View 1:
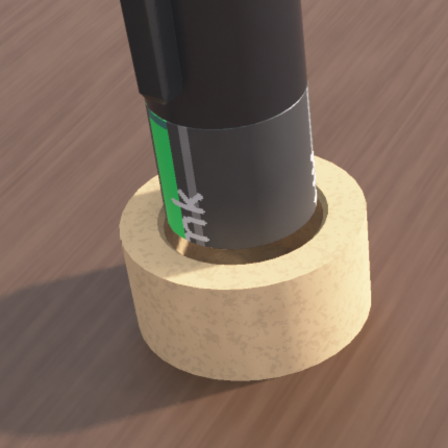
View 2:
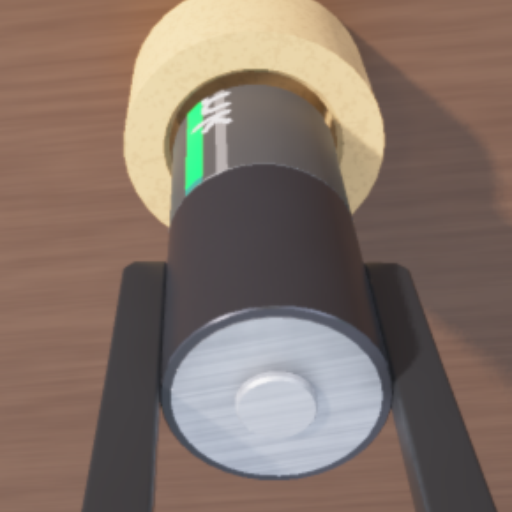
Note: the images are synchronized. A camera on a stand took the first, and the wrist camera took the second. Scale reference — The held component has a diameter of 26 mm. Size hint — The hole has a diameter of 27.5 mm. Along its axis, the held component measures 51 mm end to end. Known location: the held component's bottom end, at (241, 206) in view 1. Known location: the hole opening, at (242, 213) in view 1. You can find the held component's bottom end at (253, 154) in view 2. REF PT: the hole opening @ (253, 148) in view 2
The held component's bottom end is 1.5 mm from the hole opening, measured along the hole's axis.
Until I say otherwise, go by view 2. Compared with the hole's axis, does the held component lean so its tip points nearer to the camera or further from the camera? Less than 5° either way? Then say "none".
none
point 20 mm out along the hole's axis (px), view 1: (229, 109)
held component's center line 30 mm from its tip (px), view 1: (220, 43)
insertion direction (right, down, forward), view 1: [0.06, 0.74, 0.67]
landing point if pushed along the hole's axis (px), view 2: (252, 149)
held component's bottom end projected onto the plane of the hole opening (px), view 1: (242, 213)
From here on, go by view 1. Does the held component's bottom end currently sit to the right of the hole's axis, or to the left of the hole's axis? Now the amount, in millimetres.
0 mm
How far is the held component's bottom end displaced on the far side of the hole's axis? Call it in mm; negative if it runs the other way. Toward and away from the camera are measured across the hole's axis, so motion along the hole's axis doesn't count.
0
